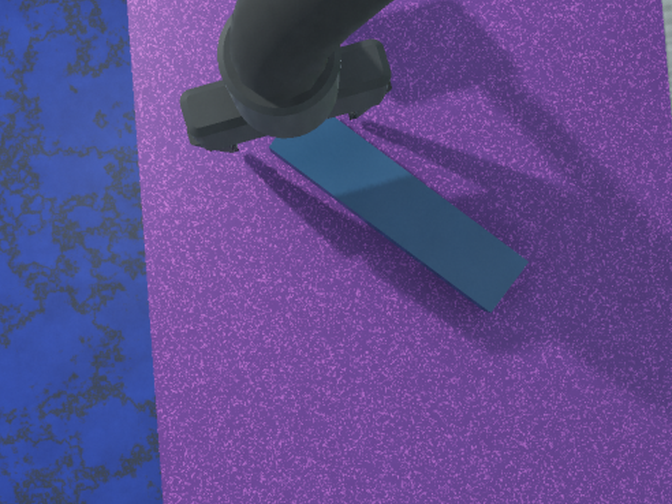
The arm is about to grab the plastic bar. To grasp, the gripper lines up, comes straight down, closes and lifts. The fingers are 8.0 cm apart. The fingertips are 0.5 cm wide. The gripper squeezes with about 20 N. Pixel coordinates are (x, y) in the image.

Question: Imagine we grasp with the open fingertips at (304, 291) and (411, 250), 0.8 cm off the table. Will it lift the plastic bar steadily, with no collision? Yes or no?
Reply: No
